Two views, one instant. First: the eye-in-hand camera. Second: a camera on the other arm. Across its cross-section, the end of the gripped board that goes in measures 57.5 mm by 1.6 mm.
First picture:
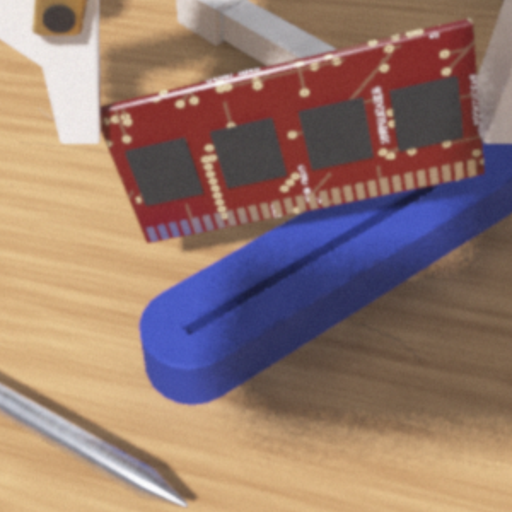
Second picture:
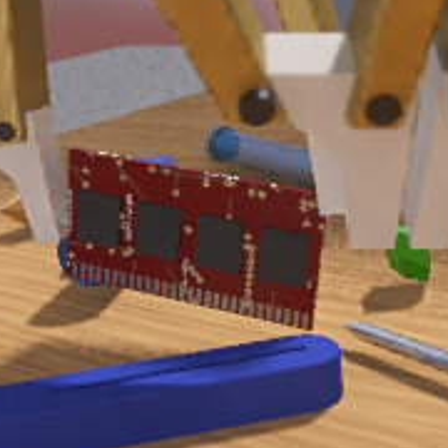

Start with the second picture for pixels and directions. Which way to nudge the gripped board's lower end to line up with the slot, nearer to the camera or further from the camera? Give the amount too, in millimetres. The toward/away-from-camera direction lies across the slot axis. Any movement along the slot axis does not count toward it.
nearer, 2 mm
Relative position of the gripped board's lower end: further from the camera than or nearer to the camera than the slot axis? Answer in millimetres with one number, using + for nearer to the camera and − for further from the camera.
-2
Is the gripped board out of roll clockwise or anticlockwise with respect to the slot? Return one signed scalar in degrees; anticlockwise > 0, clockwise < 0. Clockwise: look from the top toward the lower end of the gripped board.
-31
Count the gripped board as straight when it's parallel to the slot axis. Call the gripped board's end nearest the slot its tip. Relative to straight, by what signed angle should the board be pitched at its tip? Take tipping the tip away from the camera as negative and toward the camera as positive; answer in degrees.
+7°
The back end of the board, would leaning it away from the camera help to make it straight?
Yes
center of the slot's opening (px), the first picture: (316, 252)
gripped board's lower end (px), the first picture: (309, 207)
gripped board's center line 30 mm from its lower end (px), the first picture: (275, 69)
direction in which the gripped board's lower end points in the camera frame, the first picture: [0.29, 0.76, 0.58]
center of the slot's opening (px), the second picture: (179, 368)
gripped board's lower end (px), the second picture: (185, 301)
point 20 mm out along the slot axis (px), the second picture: (169, 284)
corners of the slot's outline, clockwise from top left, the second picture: (50, 389), (301, 345), (303, 349), (51, 393)
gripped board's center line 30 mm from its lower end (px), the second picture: (193, 173)
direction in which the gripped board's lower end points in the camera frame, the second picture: [-0.06, 0.92, 0.38]
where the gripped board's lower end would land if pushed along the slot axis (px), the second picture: (192, 363)
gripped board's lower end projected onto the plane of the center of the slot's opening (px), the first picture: (307, 265)
